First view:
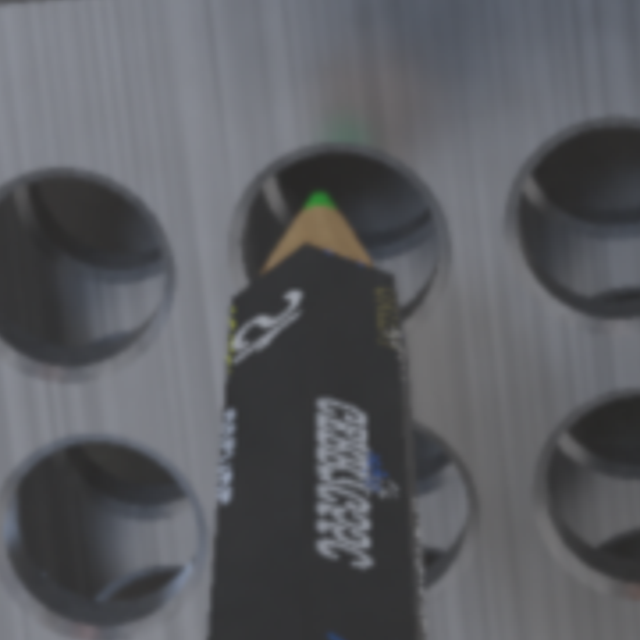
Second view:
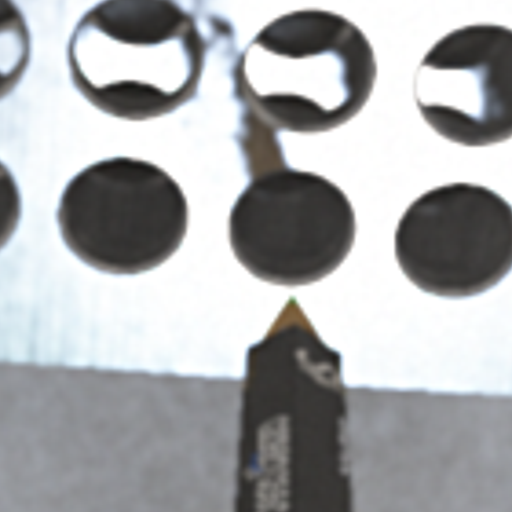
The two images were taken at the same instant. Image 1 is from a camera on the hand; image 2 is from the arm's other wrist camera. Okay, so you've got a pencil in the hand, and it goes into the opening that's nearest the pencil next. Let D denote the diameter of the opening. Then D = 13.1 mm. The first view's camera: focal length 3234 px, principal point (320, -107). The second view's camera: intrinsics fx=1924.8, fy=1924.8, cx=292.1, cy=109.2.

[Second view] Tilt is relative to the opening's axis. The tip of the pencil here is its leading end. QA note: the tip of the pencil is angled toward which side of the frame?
Right
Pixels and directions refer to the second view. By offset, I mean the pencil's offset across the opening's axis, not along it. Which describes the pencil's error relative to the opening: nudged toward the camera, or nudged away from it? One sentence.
It's nudged away from the camera.
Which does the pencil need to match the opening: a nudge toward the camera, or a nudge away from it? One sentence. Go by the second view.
It needs a nudge toward the camera.
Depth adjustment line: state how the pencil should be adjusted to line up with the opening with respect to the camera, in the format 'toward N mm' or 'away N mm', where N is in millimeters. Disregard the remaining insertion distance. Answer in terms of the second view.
toward 5 mm
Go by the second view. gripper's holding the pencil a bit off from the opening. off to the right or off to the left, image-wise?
to the left
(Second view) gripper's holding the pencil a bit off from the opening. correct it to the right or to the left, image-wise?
to the right
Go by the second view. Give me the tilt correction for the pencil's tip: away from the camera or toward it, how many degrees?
Toward the camera, 7°
